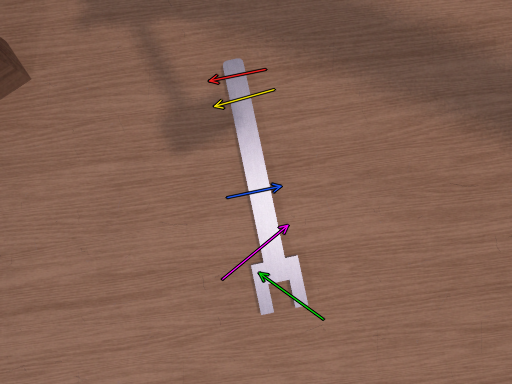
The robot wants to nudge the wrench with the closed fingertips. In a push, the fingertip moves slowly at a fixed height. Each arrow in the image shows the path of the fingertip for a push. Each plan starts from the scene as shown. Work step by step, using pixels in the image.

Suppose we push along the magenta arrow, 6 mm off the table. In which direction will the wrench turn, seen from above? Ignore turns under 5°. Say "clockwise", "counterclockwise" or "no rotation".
Center of mass: [260, 194]
Path: [222, 279] to [287, 225]
Looking along the push, its line passes 43 mm right of the center of mass.
Pushing on the right turns it counterclockwise.
Answer: counterclockwise

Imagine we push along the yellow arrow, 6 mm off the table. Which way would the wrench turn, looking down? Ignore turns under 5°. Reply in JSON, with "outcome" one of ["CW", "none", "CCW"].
Center of mass: [260, 194]
Path: [274, 89] to [214, 106]
Looking along the push, its line passes 101 mm right of the center of mass.
Pushing on the right turns it counterclockwise.
Answer: {"outcome": "CCW"}

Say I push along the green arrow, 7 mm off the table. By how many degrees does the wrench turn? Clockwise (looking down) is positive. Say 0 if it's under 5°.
Center of mass: [260, 194]
Path: [323, 319] to [259, 273]
Looking along the push, its line passes 66 mm left of the center of mass.
Pushing on the left turns it clockwise.
Answer: 12
